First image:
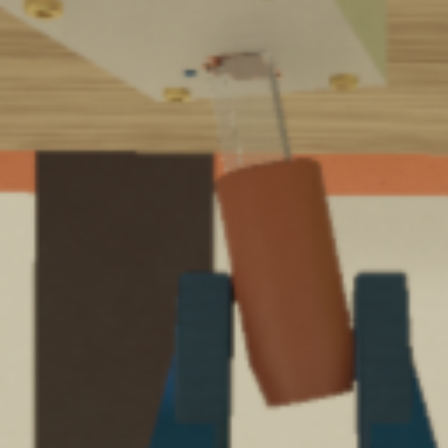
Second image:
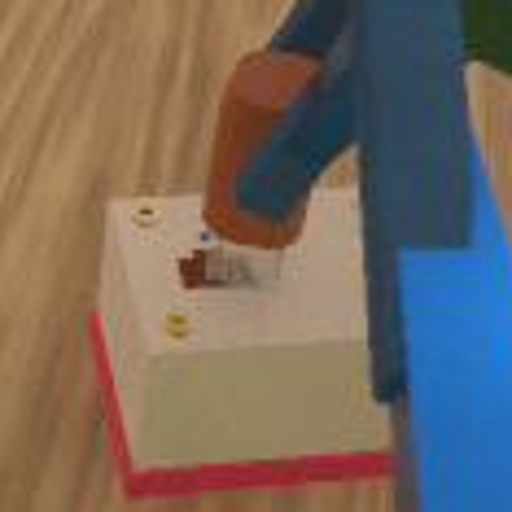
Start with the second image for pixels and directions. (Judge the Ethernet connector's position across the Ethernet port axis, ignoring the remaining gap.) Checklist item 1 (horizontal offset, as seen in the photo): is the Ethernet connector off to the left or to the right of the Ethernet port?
Right

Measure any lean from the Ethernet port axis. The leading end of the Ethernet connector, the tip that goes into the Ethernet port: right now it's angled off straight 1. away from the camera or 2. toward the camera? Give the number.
1

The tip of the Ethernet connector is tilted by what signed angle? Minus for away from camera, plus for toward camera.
-11°

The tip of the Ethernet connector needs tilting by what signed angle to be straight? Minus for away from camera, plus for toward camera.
+11°

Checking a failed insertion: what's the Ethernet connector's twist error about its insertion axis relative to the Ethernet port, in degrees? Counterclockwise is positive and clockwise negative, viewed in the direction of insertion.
-18°

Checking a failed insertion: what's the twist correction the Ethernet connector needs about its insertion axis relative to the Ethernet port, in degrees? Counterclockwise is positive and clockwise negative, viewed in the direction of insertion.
18°

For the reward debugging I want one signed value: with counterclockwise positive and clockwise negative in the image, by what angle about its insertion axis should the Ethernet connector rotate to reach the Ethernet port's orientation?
18°
